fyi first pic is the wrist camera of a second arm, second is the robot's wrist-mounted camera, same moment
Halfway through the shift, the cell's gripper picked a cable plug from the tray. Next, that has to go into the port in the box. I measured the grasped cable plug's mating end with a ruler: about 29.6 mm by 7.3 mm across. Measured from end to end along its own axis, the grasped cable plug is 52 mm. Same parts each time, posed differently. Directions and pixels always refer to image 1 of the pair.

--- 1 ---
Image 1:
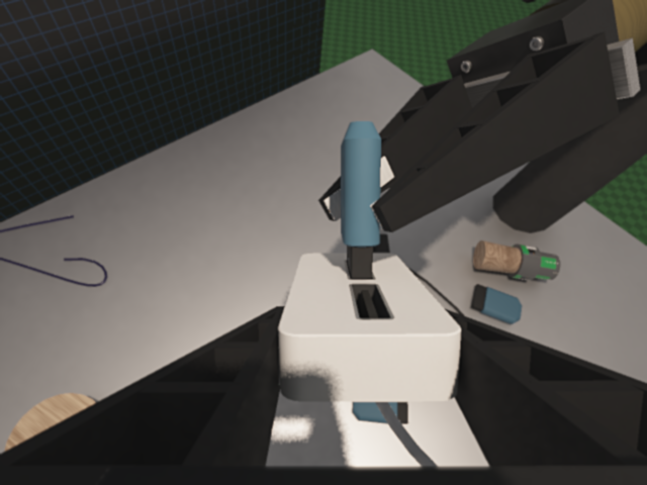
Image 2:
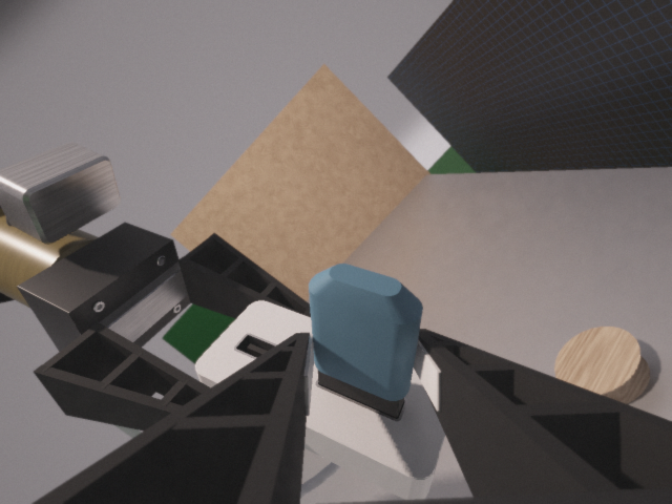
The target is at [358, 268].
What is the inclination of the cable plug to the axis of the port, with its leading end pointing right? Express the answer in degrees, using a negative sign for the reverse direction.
0

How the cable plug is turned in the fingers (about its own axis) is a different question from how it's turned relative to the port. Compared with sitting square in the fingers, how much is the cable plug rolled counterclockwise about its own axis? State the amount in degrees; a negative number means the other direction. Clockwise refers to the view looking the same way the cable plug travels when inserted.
-29

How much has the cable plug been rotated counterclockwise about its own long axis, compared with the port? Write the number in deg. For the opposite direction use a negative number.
0

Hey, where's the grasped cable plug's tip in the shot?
[358, 268]

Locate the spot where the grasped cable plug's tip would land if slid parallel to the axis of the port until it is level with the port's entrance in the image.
[358, 268]

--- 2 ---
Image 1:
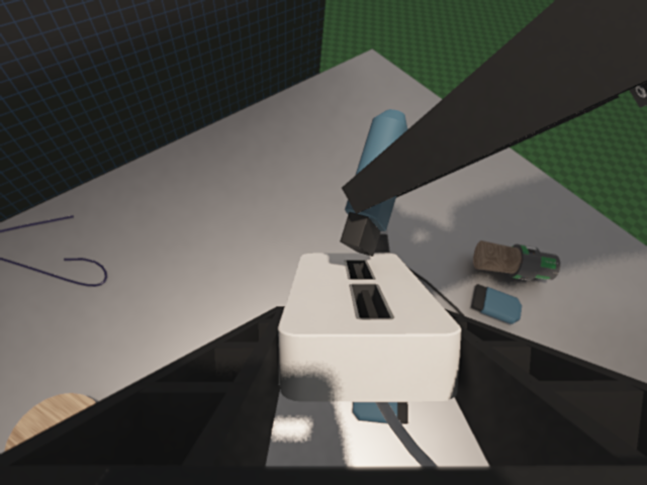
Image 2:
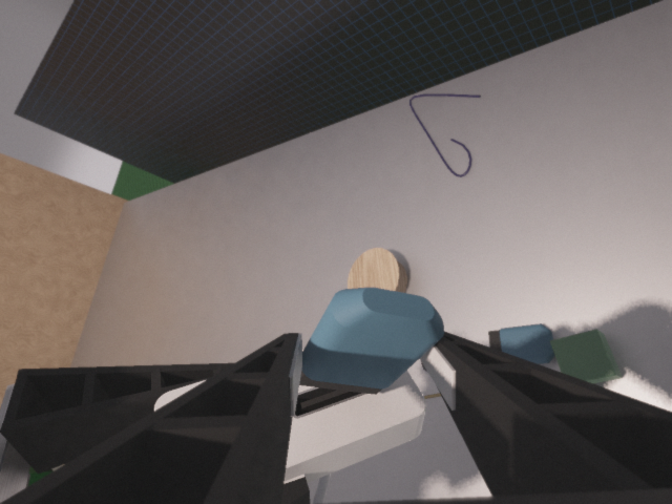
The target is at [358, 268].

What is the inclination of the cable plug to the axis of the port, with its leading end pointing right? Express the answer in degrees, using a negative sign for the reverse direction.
-17

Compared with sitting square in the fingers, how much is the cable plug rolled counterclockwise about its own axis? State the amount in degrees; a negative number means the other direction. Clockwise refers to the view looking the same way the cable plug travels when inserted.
-2

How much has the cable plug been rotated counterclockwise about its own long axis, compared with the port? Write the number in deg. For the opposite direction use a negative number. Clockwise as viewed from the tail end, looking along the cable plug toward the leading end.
-19

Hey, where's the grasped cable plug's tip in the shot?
[357, 250]

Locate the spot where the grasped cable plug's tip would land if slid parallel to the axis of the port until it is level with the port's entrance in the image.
[357, 267]

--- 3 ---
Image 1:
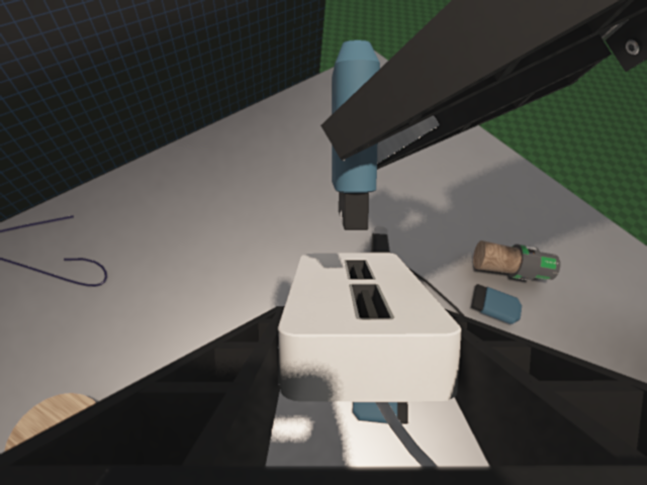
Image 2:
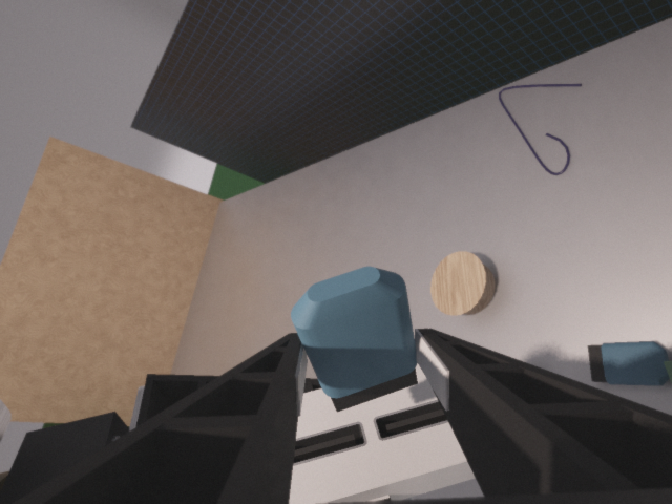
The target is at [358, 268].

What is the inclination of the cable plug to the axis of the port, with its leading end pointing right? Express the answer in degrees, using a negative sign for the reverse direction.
-1

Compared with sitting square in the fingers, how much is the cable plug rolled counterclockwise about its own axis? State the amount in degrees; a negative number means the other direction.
12

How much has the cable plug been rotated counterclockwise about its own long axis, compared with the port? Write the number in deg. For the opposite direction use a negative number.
2

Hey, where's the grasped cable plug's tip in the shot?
[351, 220]

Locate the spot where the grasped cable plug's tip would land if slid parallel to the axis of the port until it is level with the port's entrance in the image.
[351, 278]

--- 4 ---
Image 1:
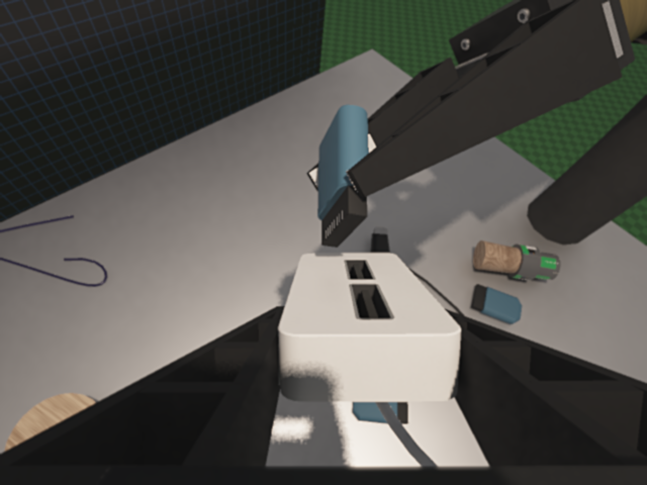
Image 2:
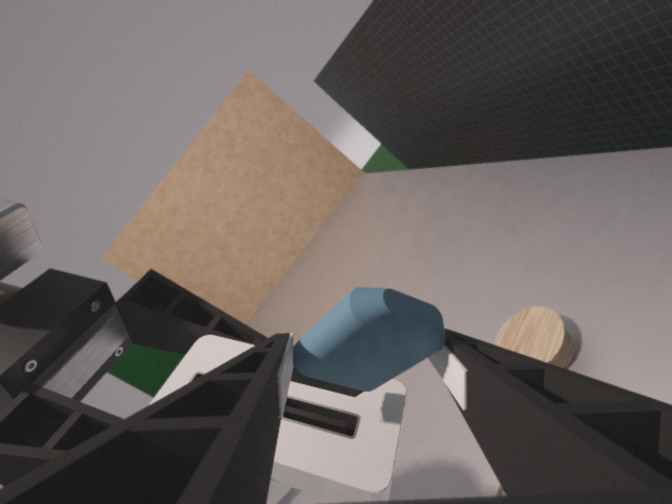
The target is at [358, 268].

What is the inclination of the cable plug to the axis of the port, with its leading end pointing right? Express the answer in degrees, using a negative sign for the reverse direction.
1

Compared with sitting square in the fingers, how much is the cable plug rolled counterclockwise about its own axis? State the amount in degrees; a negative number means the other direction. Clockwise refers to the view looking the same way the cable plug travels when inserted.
-3

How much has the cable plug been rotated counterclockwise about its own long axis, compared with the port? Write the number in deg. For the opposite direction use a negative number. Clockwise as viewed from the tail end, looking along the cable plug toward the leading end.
19

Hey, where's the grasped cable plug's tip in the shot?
[342, 232]

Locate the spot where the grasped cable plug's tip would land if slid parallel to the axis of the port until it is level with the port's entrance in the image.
[342, 268]

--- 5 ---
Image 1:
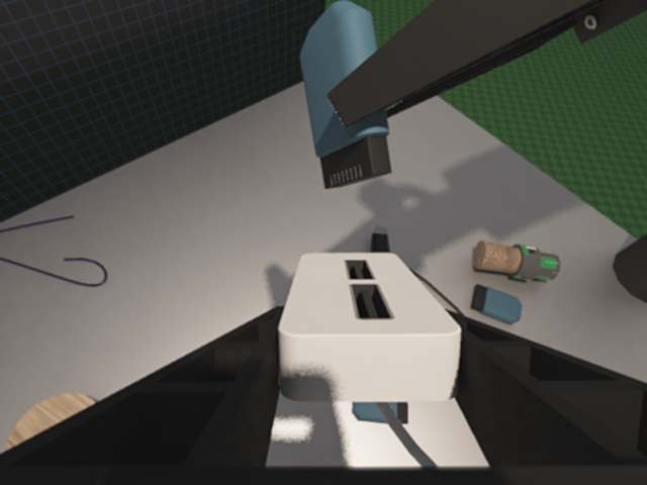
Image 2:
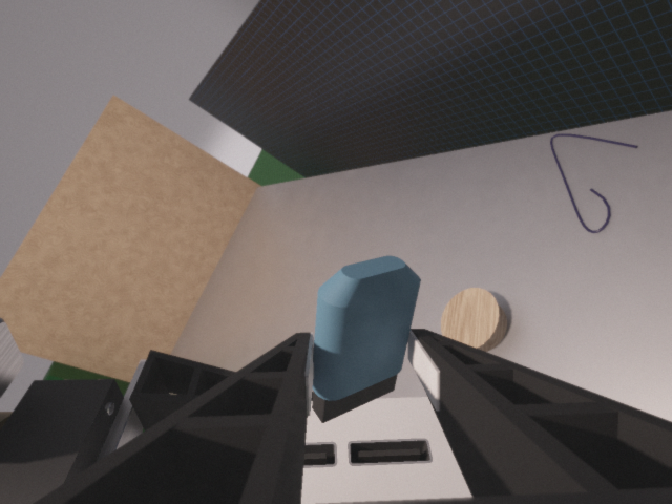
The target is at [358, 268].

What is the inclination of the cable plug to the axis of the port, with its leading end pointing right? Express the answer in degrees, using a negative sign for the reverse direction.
9

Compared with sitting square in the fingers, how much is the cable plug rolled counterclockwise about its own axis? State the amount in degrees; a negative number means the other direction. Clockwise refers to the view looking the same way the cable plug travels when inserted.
30

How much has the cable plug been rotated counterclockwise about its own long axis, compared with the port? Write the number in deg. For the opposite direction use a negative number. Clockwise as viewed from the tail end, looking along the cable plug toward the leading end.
30

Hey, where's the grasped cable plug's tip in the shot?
[355, 181]

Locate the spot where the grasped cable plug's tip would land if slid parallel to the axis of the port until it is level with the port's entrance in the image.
[354, 278]

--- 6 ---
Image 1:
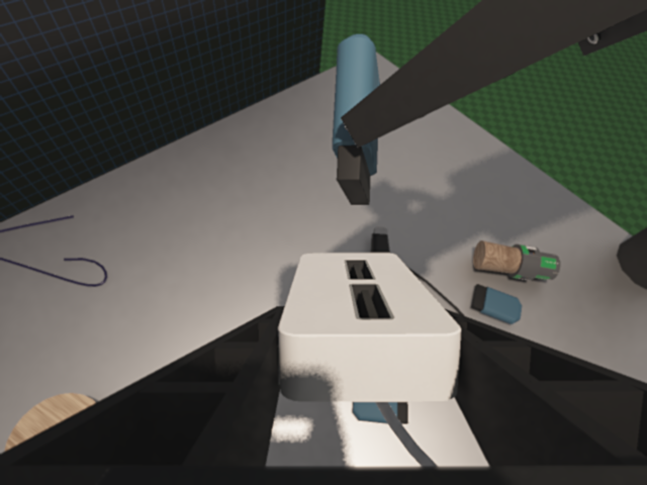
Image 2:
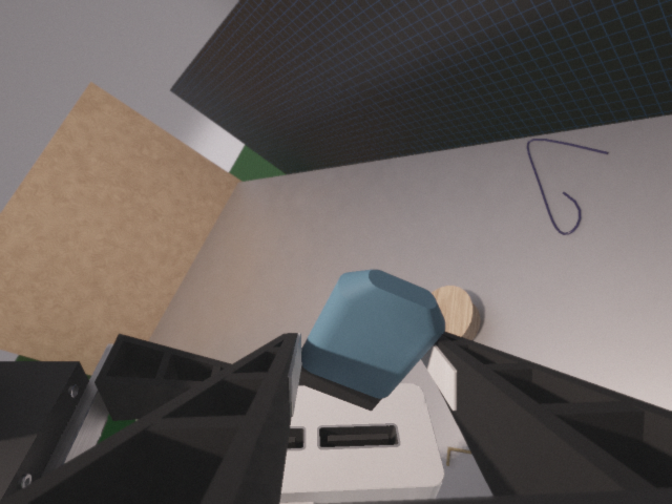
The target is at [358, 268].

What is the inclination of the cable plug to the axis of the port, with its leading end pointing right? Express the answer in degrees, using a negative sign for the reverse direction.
-2

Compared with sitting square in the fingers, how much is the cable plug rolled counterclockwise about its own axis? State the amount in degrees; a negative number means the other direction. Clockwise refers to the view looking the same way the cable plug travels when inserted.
-12

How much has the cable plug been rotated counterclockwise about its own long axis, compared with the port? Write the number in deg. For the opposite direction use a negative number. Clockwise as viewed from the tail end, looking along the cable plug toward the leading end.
-13

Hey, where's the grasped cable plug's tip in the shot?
[354, 194]

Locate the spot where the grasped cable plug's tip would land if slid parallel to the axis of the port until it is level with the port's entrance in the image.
[354, 275]
